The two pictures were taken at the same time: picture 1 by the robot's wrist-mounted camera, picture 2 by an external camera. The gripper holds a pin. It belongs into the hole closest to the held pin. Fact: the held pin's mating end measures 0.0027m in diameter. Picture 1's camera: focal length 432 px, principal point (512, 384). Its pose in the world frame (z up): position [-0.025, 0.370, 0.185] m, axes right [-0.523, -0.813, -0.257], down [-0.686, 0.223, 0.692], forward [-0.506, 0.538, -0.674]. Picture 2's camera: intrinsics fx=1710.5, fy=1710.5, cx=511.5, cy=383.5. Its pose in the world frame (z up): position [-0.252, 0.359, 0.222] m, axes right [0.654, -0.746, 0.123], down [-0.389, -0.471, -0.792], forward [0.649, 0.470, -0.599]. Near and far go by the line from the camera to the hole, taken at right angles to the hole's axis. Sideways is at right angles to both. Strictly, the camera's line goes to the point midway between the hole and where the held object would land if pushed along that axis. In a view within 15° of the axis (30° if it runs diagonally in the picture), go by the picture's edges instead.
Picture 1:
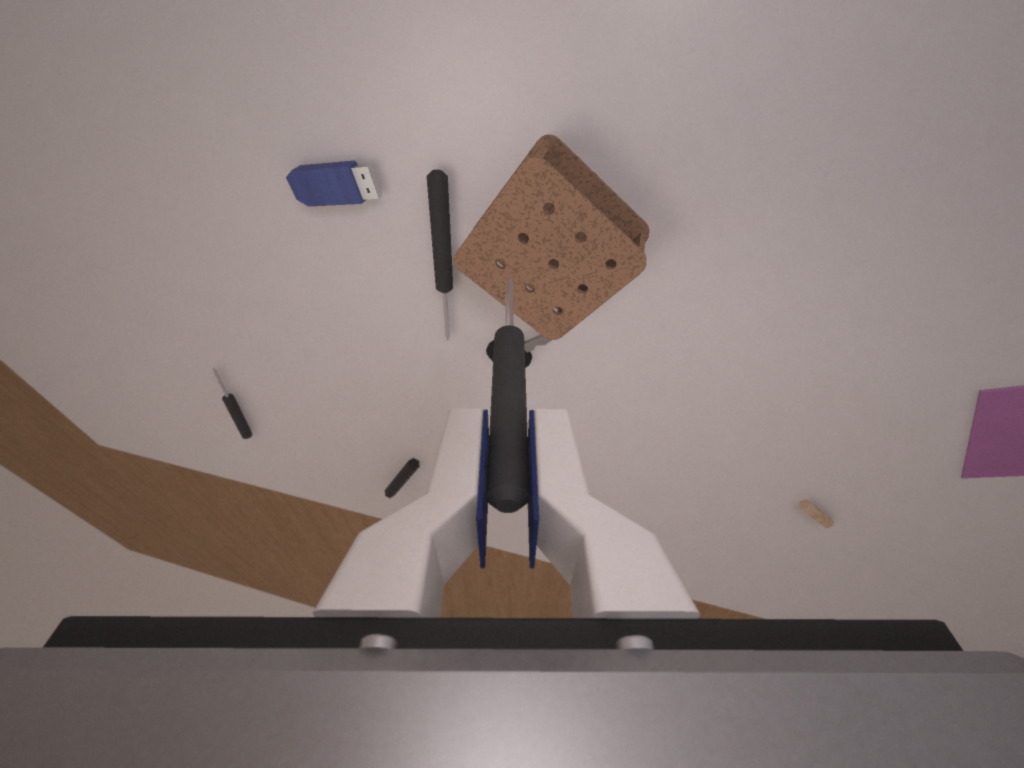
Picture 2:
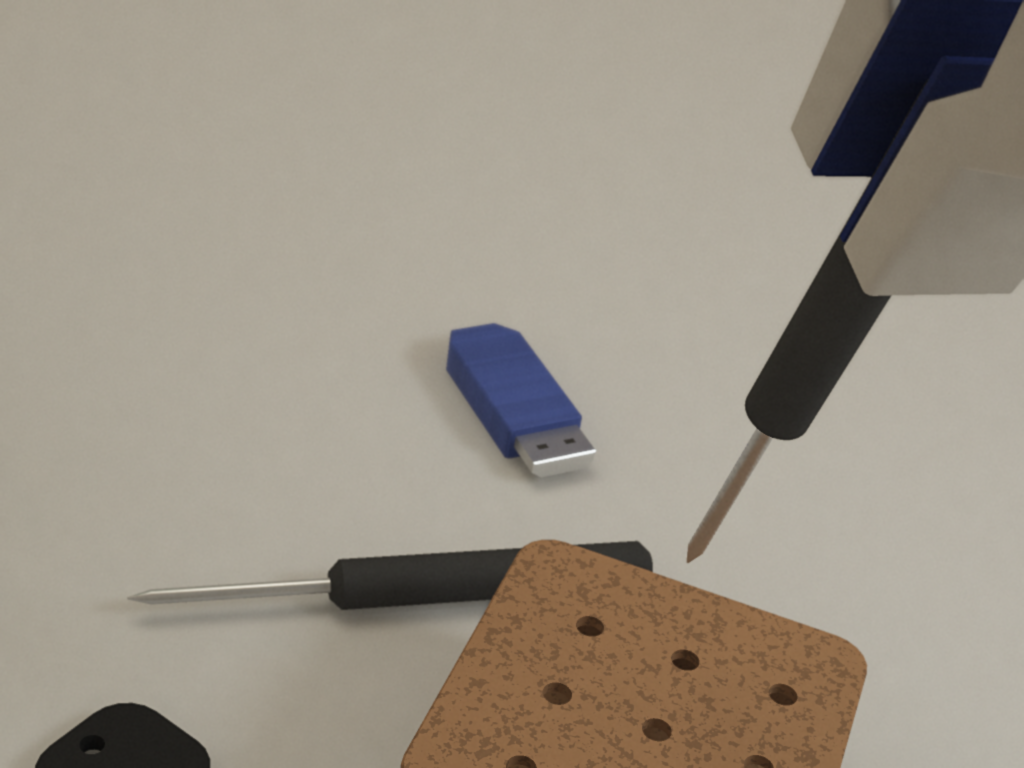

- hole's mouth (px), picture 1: (523, 238)
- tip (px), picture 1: (509, 277)
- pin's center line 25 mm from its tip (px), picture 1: (509, 314)
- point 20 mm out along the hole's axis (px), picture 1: (510, 263)
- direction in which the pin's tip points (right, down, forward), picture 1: [0.00, -0.68, 0.74]
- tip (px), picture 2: (687, 562)
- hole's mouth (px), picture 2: (685, 660)
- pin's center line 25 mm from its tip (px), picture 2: (744, 466)
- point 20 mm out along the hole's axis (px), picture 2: (709, 568)
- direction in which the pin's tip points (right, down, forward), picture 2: [-0.24, 0.61, 0.75]
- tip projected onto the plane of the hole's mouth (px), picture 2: (661, 665)
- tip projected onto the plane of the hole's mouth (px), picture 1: (524, 248)
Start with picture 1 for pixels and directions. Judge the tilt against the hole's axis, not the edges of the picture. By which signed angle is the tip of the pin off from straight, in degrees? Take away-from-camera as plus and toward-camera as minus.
+9°
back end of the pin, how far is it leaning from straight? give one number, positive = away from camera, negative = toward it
-9°
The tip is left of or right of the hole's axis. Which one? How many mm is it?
2.1 mm right
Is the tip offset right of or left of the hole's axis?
right
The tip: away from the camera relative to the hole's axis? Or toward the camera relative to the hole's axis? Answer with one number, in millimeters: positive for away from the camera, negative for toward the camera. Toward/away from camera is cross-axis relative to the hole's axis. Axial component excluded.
3.7
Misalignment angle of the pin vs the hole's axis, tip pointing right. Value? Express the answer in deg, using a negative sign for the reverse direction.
-12
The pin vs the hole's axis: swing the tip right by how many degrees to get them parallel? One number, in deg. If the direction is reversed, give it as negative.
12
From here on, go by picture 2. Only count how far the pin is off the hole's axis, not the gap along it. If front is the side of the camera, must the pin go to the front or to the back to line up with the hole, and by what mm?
To the back, 2.5 mm.
